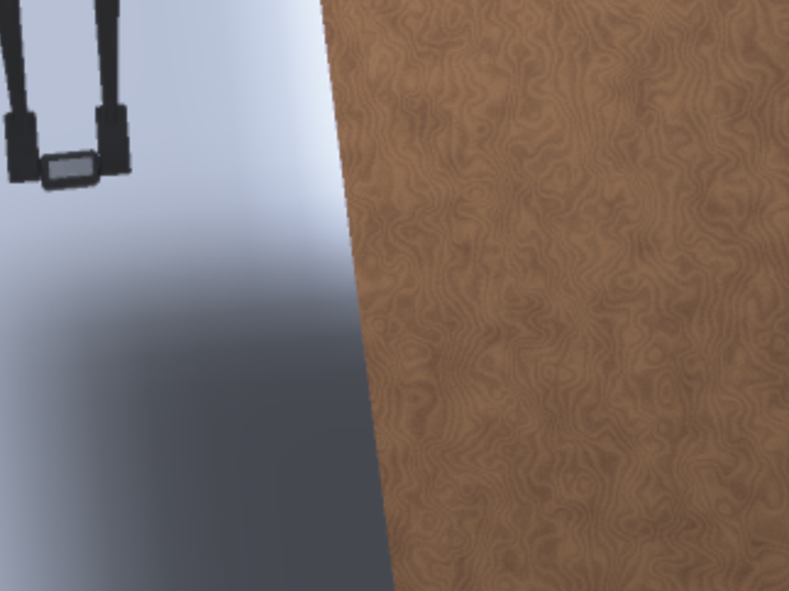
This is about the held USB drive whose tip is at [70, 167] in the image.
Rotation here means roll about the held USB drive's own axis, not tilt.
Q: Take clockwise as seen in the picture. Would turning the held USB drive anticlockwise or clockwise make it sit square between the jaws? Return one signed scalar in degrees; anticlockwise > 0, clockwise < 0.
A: -2
